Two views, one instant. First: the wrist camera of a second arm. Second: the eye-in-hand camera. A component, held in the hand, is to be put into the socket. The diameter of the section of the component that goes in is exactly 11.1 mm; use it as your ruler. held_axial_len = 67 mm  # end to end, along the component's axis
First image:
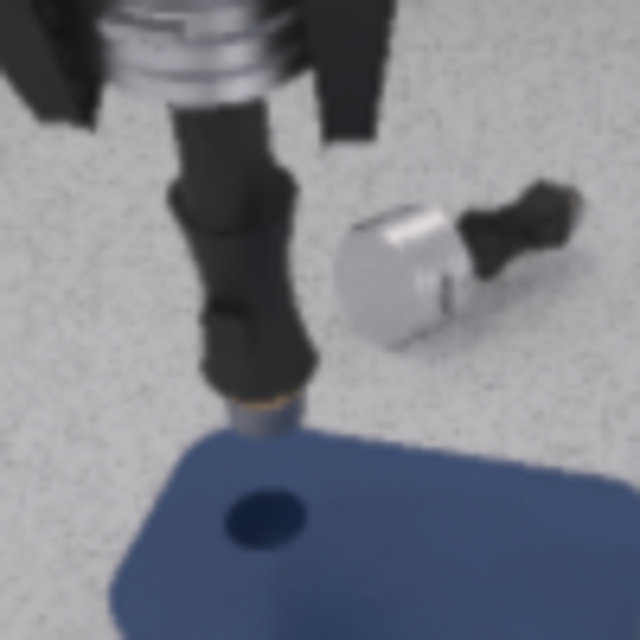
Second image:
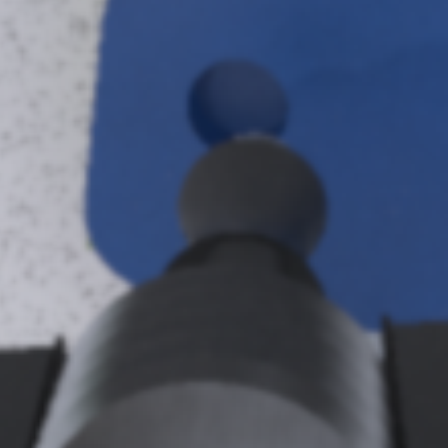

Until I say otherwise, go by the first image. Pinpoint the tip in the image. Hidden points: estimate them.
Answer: (267, 412)

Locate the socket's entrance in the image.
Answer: (265, 519)

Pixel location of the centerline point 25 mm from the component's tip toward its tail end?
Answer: (242, 251)

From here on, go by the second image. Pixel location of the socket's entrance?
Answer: (237, 108)

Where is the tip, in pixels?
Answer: (256, 181)

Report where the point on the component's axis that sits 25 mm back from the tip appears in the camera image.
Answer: (244, 278)

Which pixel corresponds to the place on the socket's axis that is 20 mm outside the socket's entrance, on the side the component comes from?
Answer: (215, 167)

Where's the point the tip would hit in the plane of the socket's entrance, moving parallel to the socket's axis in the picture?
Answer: (274, 116)

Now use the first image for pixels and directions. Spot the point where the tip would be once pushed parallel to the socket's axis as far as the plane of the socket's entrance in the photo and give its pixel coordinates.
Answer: (294, 525)

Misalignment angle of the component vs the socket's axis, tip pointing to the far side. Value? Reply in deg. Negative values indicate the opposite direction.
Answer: +1

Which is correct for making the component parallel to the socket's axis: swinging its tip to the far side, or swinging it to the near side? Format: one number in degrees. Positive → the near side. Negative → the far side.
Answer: +1

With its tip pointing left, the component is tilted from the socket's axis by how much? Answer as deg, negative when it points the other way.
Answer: +3

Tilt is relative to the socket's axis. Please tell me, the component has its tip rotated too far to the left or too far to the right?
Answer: Too far to the left.

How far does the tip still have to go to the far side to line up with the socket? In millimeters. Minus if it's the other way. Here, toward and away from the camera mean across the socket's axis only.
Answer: +3

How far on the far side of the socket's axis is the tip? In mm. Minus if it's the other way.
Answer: -3

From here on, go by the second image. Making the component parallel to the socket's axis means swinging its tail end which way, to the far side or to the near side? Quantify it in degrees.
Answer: 2° to the far side

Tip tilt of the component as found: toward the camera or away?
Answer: As found, the tip is tilted 2° away from the camera.
